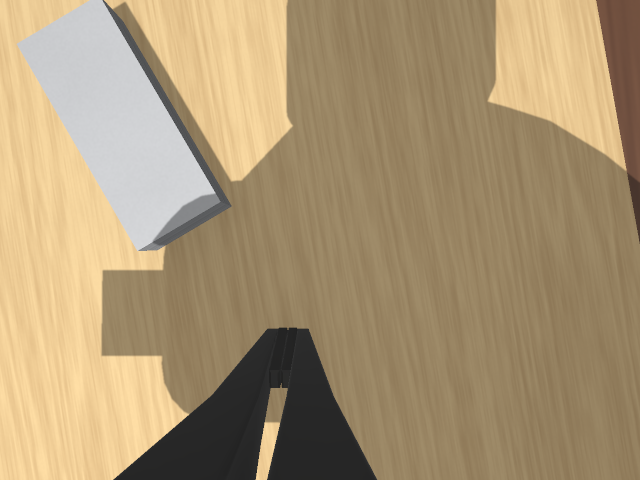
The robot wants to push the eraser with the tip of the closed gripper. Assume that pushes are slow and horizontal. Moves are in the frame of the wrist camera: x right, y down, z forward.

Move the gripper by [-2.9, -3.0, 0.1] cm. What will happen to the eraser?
It slides along with almost no turn.
